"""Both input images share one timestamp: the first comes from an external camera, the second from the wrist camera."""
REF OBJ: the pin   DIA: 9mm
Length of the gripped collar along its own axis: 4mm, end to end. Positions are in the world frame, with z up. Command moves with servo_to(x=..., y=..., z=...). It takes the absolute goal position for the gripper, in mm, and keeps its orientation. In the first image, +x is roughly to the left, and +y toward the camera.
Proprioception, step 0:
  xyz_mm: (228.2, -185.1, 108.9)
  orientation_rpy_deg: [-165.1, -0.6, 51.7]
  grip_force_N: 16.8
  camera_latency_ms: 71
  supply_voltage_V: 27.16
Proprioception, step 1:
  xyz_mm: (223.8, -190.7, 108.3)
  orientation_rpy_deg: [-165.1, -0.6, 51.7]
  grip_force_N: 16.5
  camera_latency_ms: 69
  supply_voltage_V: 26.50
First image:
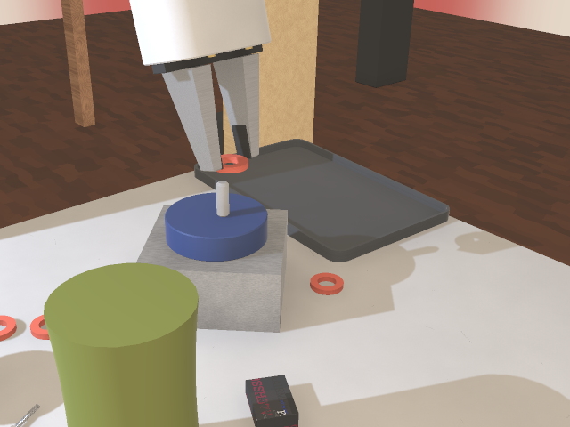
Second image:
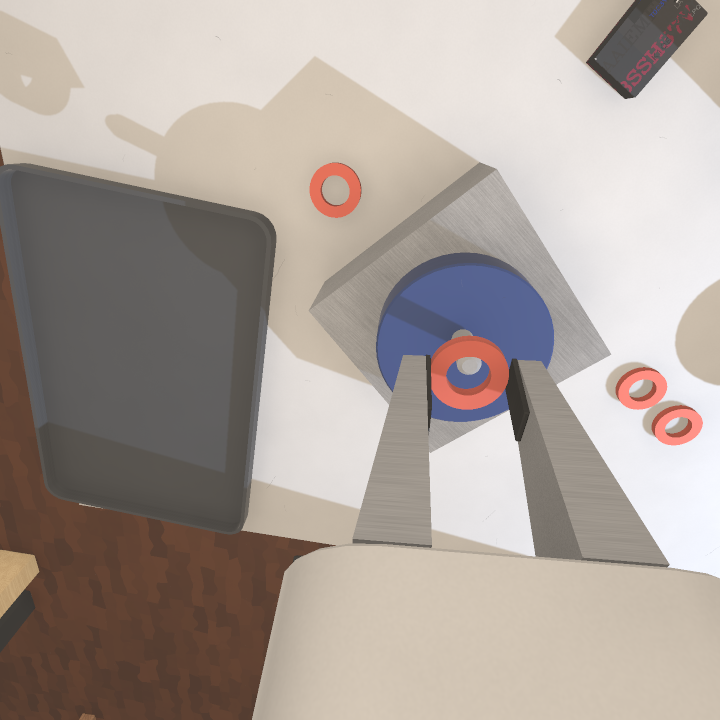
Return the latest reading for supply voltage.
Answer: 26.50 V
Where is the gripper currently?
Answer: (223.8, -190.7, 108.3)
